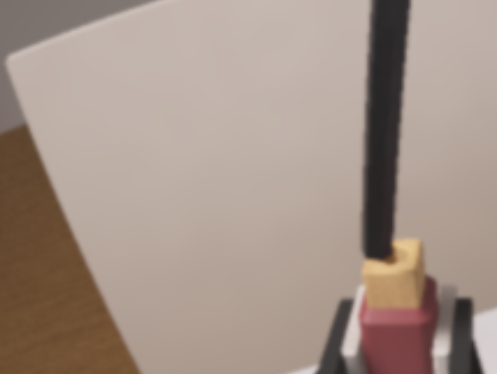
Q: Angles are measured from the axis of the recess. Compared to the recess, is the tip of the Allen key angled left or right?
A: Left.

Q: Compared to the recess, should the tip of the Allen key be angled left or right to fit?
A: Right.

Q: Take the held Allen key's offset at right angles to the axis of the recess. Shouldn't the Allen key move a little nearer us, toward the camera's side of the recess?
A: No

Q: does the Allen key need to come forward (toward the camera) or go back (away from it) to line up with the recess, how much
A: back, 6.7 mm

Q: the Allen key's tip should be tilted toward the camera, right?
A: yes

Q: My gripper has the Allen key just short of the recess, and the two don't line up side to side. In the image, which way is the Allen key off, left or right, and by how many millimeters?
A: Left, 2.0 mm

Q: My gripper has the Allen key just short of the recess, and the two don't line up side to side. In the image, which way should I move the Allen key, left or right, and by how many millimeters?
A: Right, 2.0 mm
